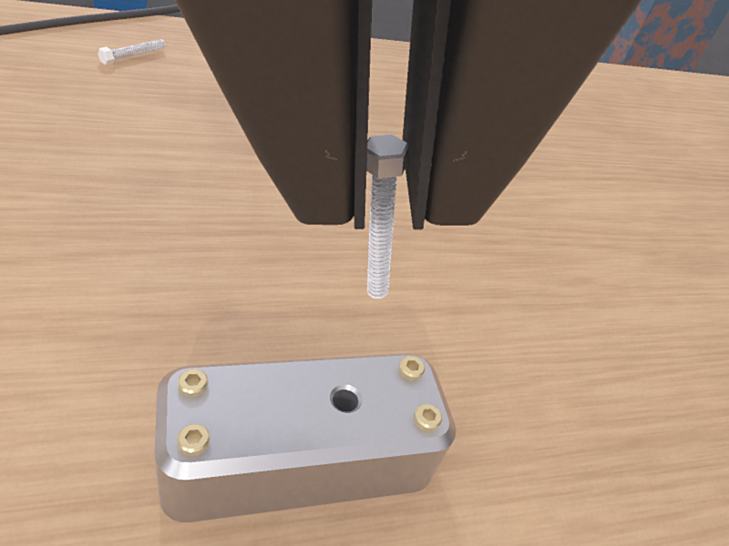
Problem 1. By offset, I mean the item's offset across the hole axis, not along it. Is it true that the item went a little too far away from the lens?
Yes

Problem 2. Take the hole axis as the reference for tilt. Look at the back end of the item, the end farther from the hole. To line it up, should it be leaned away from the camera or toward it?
Away

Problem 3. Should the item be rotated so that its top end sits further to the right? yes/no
yes

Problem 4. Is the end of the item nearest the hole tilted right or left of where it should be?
right

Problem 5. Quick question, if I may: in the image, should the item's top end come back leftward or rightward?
It should come back 9° rightward.
